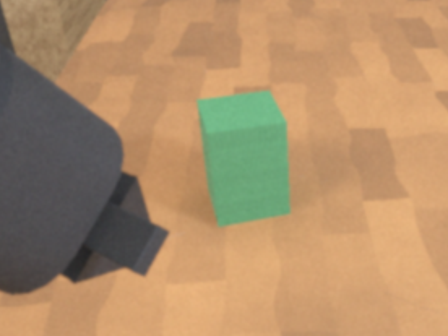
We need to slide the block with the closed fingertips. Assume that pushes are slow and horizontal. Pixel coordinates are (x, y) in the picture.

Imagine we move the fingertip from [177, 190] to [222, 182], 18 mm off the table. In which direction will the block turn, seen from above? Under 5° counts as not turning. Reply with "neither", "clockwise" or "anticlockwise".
neither

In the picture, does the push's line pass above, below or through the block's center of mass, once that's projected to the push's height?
Through it

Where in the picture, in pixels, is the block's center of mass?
[244, 157]

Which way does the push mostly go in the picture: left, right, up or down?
right
